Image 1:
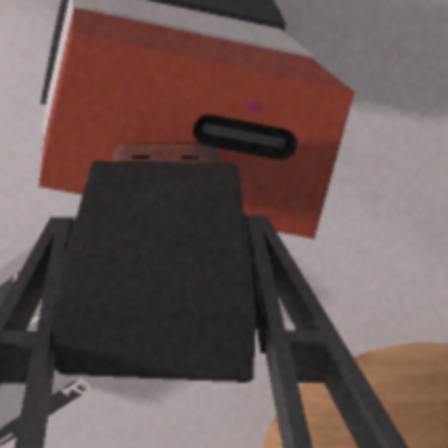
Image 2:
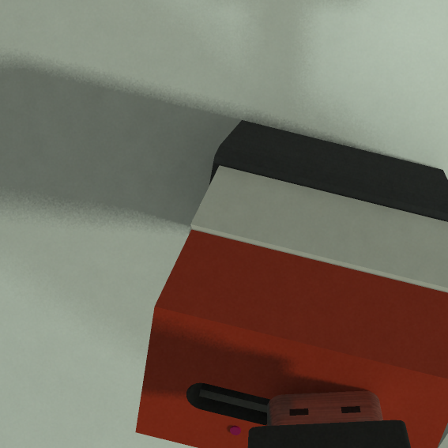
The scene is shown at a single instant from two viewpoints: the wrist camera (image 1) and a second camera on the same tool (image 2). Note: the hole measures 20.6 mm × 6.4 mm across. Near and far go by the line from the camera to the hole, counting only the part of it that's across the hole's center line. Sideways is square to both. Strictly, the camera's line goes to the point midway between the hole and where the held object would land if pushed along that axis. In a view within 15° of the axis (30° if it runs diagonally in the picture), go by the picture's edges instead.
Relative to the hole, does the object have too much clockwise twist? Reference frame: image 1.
No.
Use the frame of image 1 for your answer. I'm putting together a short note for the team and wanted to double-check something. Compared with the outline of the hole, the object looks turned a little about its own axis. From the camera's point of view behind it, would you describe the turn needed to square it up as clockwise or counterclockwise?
Clockwise
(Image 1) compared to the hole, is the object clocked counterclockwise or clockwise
counterclockwise
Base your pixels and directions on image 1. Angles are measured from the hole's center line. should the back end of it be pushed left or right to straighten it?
right
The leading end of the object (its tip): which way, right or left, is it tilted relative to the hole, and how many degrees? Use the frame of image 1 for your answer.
Right, 10°
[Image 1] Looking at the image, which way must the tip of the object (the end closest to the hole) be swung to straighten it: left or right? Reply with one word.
left
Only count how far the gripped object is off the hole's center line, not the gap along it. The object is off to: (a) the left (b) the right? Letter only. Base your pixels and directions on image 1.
a
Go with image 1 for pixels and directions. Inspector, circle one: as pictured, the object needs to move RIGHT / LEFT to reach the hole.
Right
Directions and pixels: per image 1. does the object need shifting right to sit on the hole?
yes
